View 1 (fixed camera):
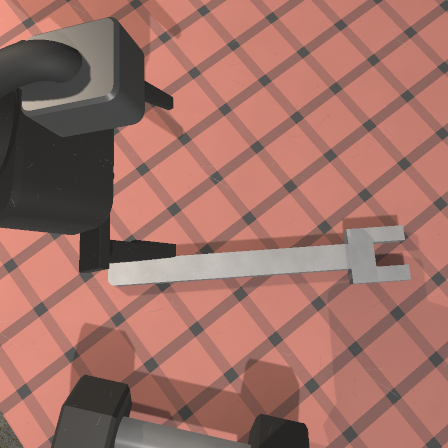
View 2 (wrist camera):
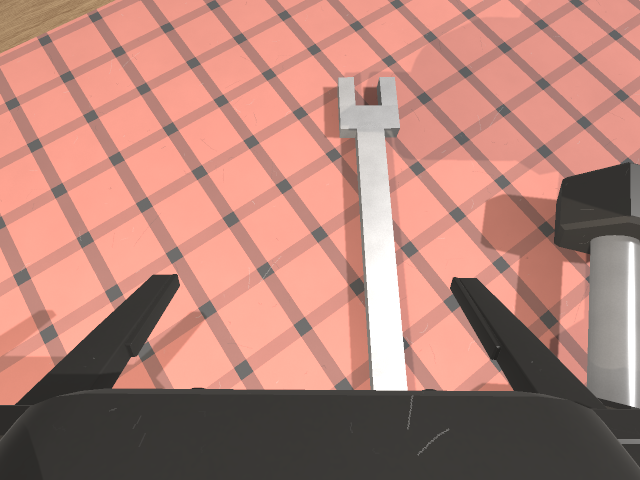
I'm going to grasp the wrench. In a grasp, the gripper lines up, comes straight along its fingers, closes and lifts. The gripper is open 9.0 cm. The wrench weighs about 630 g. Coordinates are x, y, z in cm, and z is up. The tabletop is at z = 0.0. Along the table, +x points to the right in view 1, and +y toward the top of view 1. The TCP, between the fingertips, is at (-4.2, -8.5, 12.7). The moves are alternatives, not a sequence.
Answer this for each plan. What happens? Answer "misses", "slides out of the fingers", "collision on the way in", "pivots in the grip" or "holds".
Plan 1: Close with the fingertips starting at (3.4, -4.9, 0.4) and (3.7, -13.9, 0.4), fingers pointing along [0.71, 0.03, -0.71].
holds
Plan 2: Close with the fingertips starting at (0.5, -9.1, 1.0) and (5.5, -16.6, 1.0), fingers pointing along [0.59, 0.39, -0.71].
slides out of the fingers
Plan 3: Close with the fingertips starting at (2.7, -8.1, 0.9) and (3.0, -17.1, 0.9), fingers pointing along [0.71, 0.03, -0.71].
holds
